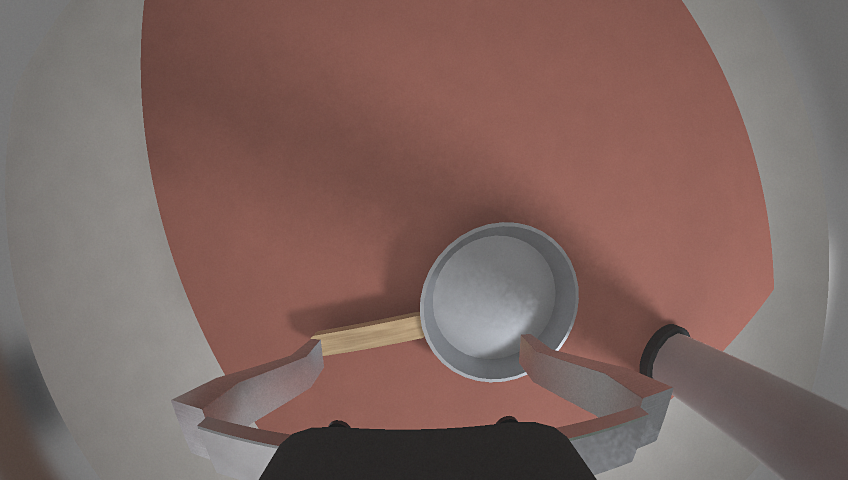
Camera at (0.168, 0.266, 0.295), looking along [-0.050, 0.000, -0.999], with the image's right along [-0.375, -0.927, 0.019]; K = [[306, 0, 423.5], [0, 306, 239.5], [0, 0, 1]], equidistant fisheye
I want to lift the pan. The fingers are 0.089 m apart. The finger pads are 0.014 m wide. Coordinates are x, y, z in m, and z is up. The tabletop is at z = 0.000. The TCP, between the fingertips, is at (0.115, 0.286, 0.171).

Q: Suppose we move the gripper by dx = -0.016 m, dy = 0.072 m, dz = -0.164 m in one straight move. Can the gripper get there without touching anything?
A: No

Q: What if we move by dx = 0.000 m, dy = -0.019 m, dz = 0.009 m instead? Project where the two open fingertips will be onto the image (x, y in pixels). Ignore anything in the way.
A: (354, 349) and (564, 337)

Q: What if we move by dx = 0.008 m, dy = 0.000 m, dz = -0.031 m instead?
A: (332, 318) and (497, 315)

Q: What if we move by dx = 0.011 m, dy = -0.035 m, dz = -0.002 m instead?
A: (383, 305) and (576, 295)
